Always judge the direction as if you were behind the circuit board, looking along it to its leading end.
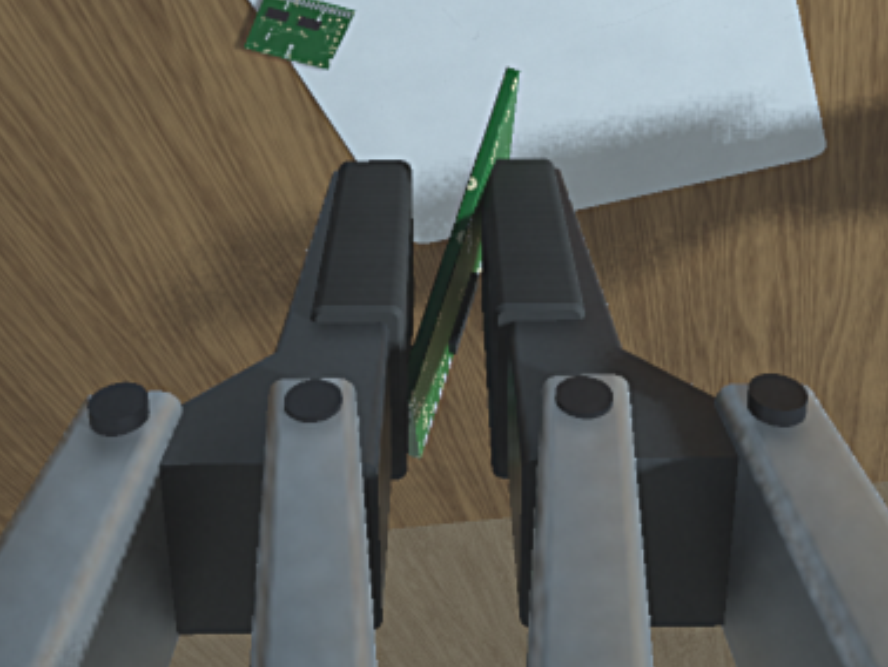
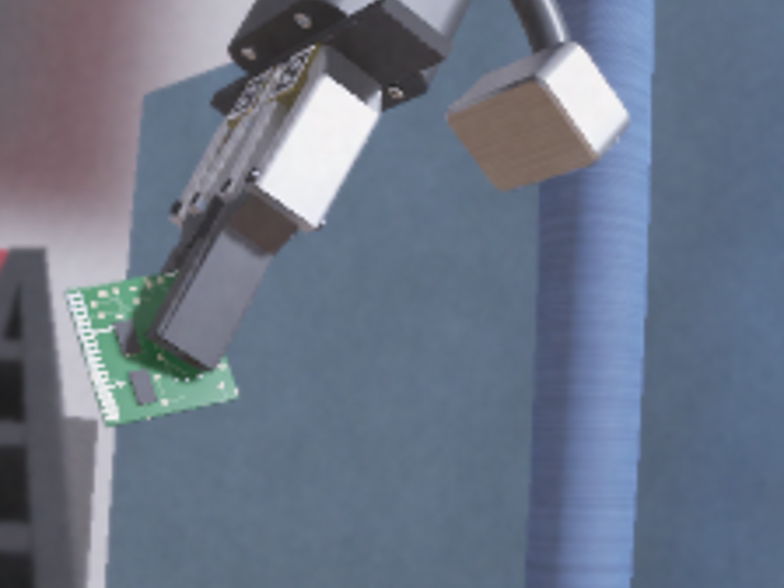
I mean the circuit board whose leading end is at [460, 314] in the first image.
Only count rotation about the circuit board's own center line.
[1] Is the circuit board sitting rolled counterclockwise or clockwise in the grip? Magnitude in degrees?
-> 19° clockwise
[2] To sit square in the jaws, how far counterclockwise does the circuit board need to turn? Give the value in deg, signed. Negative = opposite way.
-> 19
